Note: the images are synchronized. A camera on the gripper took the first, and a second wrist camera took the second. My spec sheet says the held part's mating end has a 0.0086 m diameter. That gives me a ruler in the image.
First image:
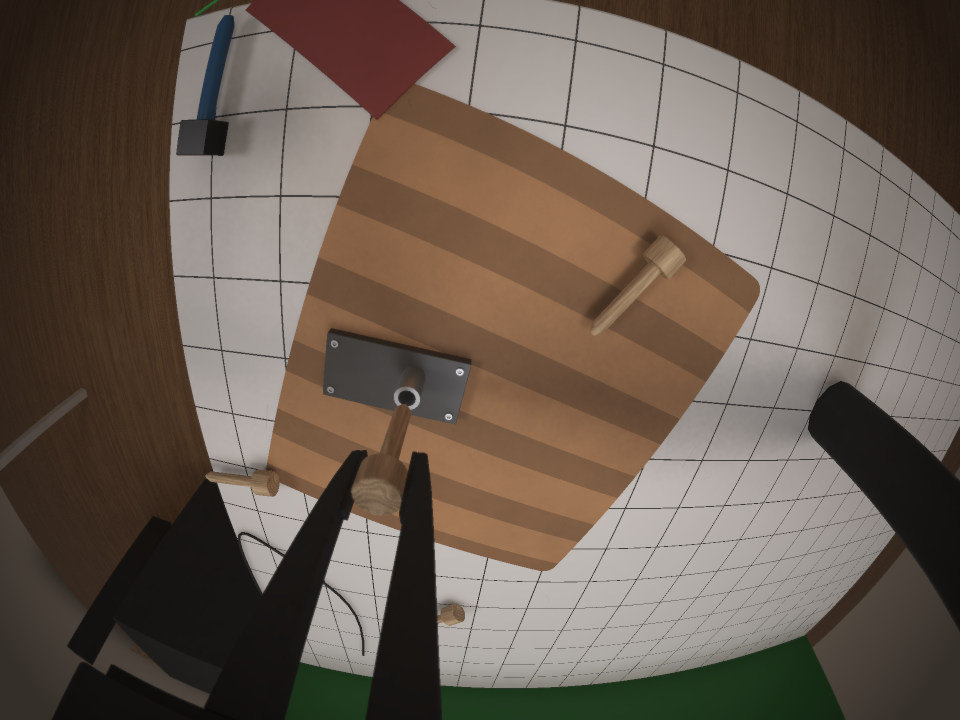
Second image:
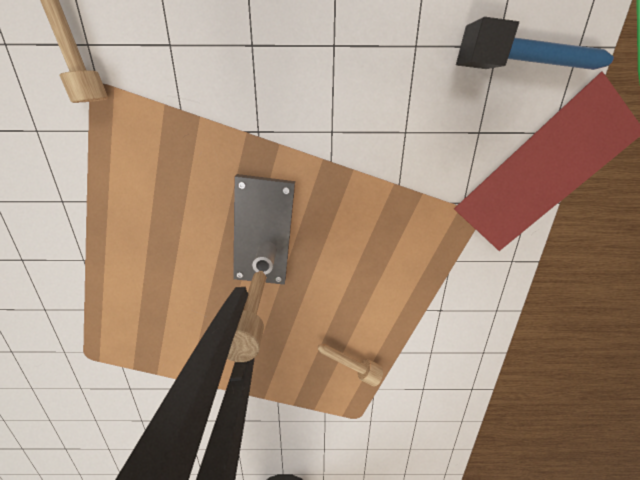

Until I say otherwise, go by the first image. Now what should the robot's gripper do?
It's lined up and straight, so slide it straight in.
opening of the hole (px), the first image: [406, 398]
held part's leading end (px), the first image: [404, 407]
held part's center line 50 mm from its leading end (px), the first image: [384, 470]
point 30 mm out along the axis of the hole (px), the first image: [396, 430]
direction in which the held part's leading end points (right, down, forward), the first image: [0.00, -0.41, 0.91]
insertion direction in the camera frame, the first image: [0.00, -0.42, 0.91]
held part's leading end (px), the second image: [261, 273]
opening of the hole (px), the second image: [262, 265]
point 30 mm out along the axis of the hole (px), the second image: [254, 290]
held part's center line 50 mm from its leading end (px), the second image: [245, 323]
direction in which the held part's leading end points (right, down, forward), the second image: [0.00, -0.41, 0.91]
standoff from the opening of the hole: 9.3 mm
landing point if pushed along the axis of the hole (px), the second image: [263, 266]
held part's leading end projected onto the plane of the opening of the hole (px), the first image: [407, 397]
